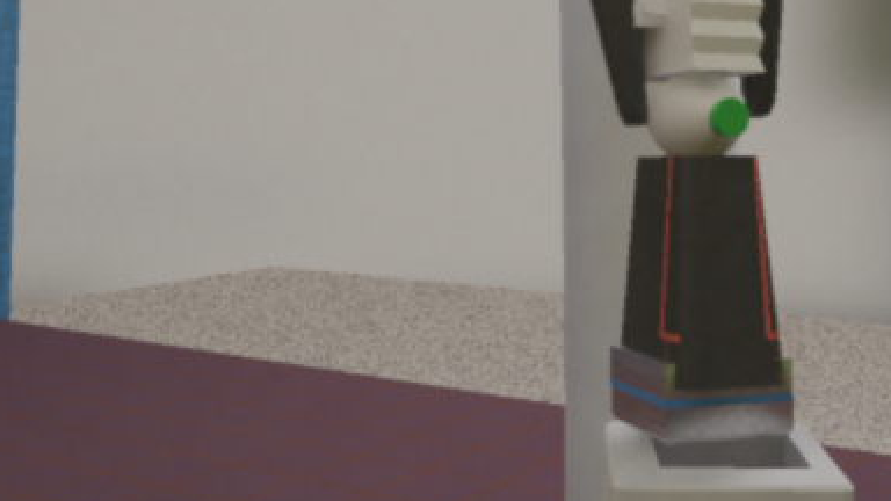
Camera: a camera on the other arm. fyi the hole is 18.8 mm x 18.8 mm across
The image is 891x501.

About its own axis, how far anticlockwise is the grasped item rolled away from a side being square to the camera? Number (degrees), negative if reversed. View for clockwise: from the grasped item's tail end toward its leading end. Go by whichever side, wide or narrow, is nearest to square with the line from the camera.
26
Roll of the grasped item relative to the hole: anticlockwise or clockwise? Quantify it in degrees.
20° anticlockwise
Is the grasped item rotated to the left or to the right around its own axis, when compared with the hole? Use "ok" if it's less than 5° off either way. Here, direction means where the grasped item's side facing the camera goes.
Right
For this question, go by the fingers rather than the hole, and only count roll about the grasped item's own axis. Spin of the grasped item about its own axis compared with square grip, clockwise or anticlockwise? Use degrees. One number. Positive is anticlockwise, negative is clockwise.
20
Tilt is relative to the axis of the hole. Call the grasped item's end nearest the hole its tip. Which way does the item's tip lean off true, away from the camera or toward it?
Toward
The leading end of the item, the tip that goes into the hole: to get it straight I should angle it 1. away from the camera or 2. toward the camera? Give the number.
1
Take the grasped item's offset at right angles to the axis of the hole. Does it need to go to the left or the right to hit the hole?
right
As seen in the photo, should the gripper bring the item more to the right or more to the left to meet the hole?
It should bring it more to the right.
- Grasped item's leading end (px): [699, 426]
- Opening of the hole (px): [725, 447]
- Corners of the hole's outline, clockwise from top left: [648, 428], [784, 429], [812, 468], [659, 467]
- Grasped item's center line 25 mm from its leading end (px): [696, 233]
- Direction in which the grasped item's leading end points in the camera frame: [0.00, 0.99, -0.13]
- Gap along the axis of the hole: 2.7 mm
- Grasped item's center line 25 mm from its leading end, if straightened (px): [697, 233]
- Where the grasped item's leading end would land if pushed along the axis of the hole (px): [699, 447]
